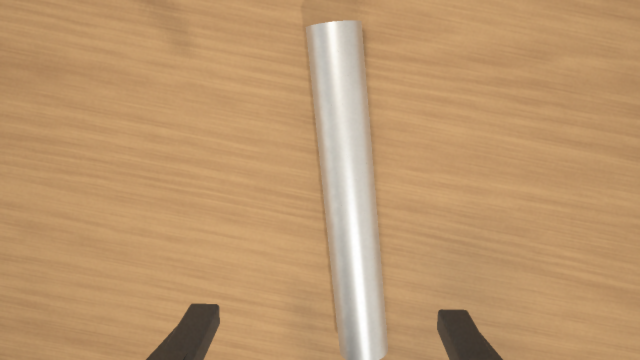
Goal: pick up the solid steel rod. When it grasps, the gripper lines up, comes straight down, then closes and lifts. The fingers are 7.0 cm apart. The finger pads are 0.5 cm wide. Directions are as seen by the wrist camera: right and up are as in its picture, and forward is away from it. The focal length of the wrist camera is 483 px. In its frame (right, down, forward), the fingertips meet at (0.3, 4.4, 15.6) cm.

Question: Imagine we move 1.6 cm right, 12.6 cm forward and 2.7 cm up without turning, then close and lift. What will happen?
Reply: It slips out of the fingers as they lift.

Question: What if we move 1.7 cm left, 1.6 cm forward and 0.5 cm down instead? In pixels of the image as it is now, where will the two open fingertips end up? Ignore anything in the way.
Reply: (181, 315) and (378, 320)

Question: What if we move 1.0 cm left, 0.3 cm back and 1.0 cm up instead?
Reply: (184, 285) and (406, 290)

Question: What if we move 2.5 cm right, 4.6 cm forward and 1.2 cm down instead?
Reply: (301, 312) and (469, 316)
